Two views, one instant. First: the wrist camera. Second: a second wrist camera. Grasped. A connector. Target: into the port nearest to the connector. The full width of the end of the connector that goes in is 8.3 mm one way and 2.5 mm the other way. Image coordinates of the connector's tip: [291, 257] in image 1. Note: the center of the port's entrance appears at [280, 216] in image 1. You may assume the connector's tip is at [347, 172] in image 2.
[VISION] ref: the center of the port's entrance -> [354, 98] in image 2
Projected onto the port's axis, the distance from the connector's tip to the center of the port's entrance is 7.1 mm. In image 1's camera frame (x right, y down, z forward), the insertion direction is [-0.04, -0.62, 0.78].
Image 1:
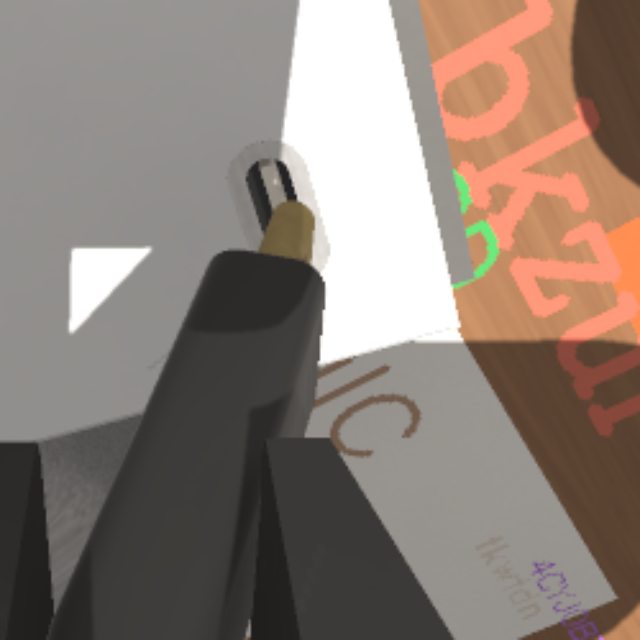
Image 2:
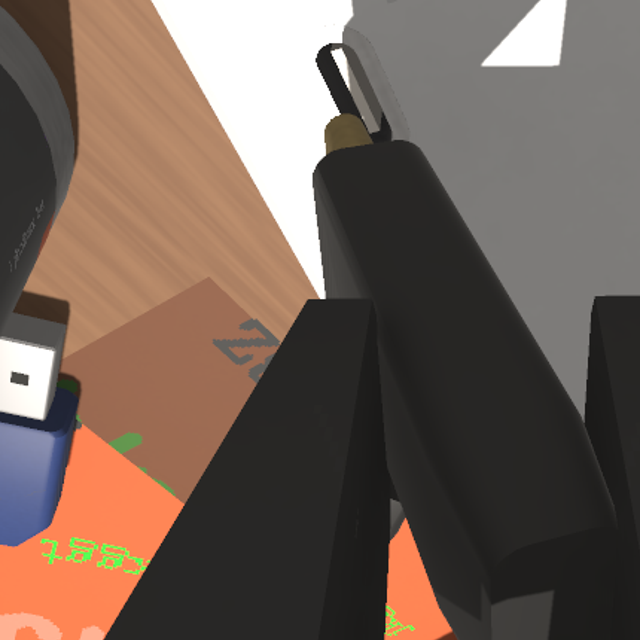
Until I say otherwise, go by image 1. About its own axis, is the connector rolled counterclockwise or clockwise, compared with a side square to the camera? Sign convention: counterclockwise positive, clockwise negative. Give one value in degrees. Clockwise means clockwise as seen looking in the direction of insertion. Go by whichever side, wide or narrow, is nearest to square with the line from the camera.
12.6
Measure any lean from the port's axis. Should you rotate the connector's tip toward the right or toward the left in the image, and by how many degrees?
Toward the left, 18.1°
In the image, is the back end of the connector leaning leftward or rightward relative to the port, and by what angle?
Leftward, 18.1°
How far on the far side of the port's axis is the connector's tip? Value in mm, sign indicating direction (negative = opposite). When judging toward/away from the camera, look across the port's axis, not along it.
-1.2
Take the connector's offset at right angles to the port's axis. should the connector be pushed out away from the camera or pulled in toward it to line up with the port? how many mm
pushed out away from the camera, 1.2 mm
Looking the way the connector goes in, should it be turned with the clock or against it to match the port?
Against it
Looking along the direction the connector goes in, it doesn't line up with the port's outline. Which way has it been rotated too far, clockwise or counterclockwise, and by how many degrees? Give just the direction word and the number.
clockwise 18.6
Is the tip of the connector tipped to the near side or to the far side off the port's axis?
Near side
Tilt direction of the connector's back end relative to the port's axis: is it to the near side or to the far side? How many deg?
Far side, 1.8 degrees
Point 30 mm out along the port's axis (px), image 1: [338, 543]
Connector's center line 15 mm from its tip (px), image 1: [230, 427]
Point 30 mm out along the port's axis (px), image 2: [303, 424]
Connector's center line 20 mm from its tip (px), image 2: [433, 355]
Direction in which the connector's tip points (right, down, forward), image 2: [-0.34, -0.51, 0.79]
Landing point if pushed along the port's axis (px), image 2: [356, 113]
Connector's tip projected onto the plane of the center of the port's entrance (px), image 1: [280, 199]
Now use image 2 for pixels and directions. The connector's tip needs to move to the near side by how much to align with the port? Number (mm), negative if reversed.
1.2
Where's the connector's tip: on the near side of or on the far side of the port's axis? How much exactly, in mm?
Far side, 1.2 mm
